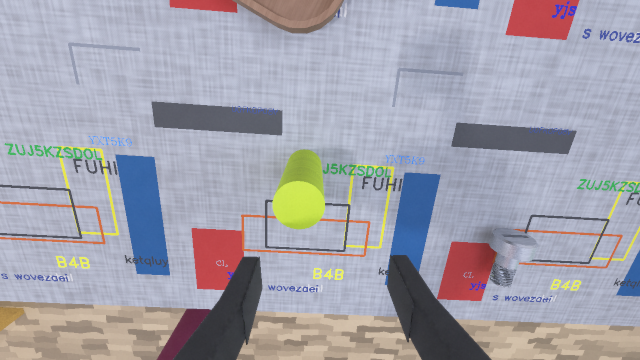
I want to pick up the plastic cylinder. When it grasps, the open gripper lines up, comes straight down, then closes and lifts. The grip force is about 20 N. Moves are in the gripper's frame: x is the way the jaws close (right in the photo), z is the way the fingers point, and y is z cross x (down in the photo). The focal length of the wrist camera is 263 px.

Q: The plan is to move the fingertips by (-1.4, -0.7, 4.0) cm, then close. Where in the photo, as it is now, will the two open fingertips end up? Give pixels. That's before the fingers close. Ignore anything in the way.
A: (251, 225) and (353, 224)

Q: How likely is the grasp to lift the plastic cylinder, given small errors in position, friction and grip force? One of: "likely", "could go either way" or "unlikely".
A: could go either way

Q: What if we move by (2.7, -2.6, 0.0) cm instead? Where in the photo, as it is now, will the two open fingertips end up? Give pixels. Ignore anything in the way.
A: (312, 227) and (446, 226)

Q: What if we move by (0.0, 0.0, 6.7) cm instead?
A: (278, 215) and (365, 215)
